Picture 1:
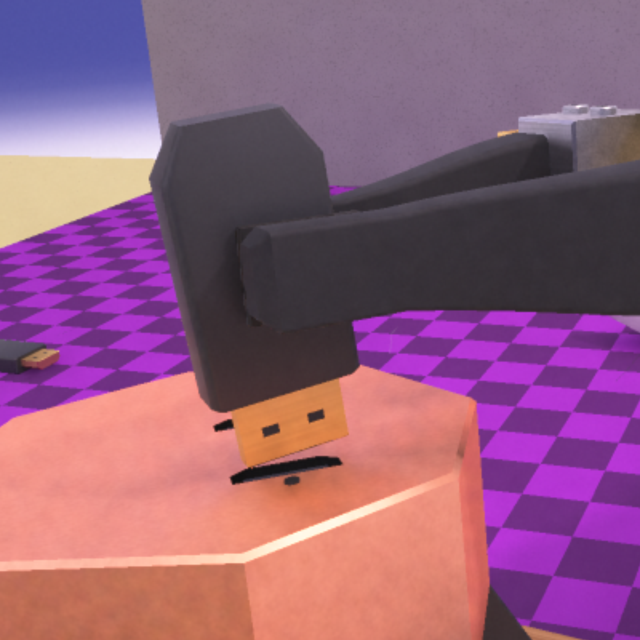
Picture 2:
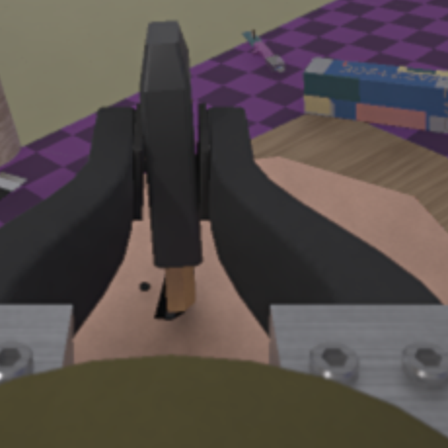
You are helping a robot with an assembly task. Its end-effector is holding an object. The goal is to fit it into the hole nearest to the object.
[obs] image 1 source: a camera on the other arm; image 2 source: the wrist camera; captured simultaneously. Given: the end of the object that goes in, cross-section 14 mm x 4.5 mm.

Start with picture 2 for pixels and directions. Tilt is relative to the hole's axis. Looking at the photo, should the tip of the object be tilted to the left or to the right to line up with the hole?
To the left.
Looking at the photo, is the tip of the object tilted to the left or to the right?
To the right.
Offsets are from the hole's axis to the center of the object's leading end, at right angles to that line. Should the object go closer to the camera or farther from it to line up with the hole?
Farther
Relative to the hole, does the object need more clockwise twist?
Yes.
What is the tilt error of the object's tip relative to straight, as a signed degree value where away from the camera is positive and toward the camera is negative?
-5°
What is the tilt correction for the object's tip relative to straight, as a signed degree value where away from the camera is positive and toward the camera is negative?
+5°
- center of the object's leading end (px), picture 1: (293, 446)
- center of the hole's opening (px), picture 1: (285, 468)
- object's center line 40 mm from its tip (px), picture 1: (233, 146)
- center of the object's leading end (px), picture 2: (182, 286)
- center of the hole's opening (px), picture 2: (175, 291)
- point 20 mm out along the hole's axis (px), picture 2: (175, 185)
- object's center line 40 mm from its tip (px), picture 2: (164, 55)
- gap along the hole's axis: 2 mm
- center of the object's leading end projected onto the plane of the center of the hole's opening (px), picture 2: (182, 298)
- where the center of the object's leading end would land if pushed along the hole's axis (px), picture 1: (295, 462)
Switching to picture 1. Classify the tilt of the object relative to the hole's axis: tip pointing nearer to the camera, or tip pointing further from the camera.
further
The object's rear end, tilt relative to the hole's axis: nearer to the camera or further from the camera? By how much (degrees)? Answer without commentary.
nearer, 5°
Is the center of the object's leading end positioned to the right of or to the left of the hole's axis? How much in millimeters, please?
right, 1 mm
